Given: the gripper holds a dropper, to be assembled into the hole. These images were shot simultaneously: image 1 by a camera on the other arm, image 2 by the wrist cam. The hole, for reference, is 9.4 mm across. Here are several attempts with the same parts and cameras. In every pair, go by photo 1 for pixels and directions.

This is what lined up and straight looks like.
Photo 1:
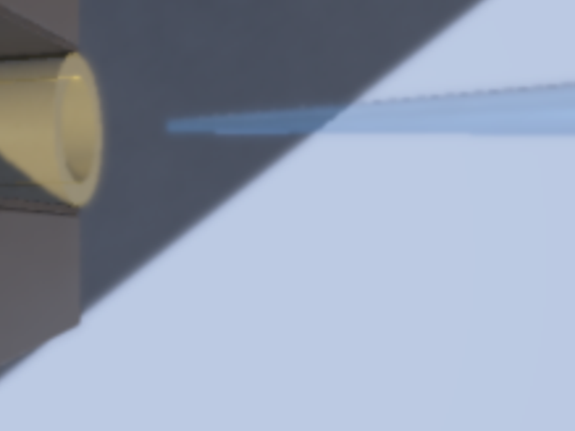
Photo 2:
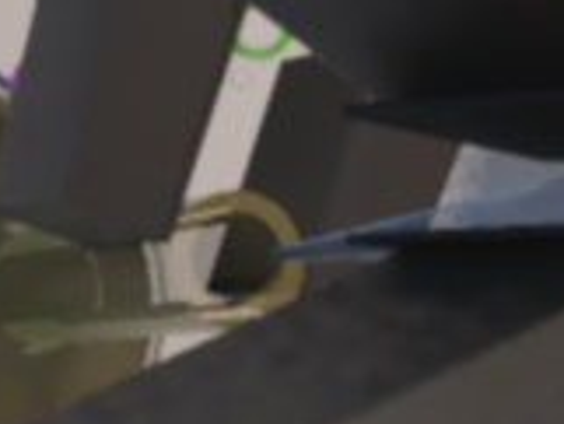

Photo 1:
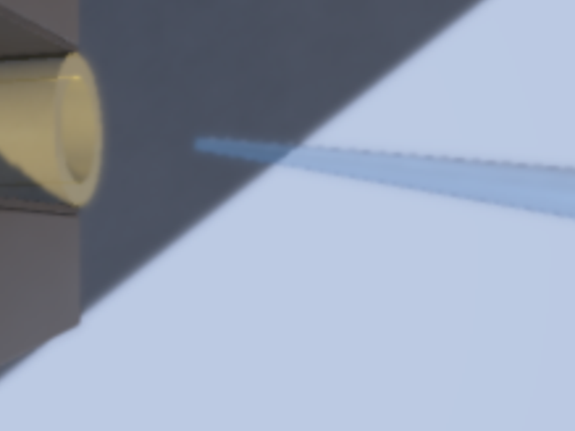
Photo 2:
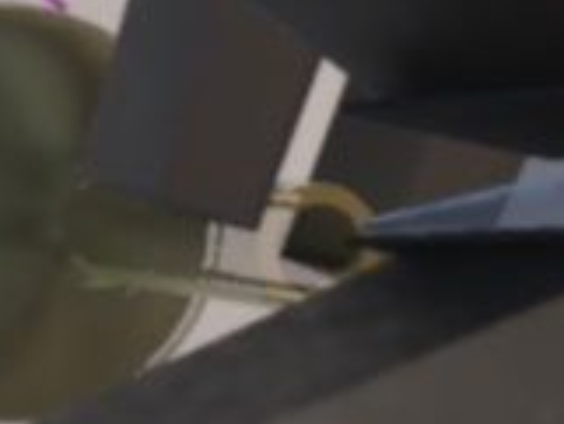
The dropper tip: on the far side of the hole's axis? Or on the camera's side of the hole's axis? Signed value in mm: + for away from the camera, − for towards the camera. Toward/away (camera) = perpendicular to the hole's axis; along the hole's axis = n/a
-2
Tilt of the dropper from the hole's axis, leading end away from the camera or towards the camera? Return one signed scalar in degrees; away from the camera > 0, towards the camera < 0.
2
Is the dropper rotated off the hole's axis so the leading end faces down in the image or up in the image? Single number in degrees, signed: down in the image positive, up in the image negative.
-9
